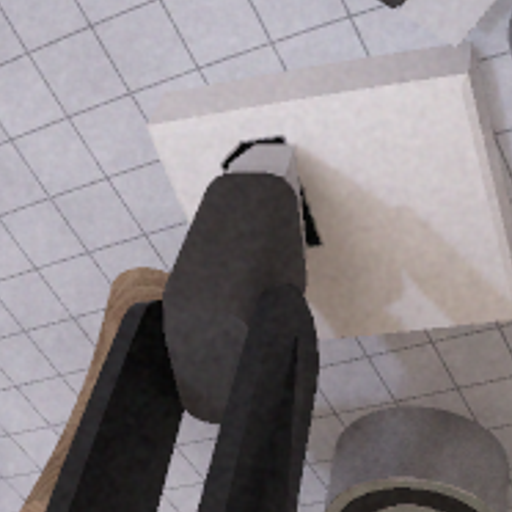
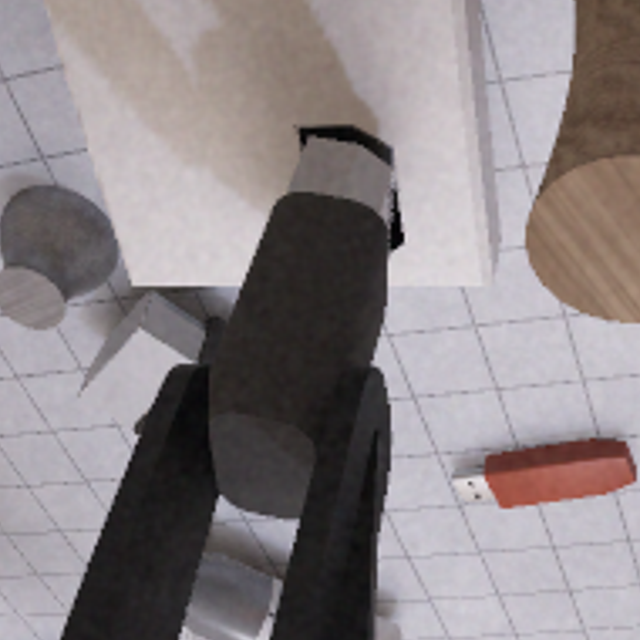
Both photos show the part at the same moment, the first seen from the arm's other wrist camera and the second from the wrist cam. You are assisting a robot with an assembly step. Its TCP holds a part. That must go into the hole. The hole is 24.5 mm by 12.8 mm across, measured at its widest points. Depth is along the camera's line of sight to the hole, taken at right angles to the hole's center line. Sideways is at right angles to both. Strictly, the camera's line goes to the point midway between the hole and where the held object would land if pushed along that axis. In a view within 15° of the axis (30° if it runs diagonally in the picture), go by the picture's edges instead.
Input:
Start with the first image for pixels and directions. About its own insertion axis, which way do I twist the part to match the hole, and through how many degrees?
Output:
Counterclockwise, through 11 degrees.
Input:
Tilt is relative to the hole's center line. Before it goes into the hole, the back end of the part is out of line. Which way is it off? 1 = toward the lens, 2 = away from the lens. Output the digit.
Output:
1
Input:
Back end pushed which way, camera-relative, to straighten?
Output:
Away from the camera.
